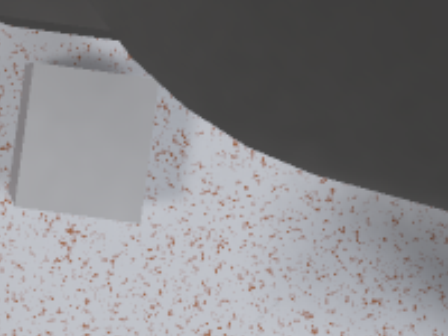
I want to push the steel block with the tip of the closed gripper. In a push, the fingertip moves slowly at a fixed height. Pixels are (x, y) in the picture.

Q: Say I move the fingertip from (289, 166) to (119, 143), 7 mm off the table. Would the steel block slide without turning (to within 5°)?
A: Yes
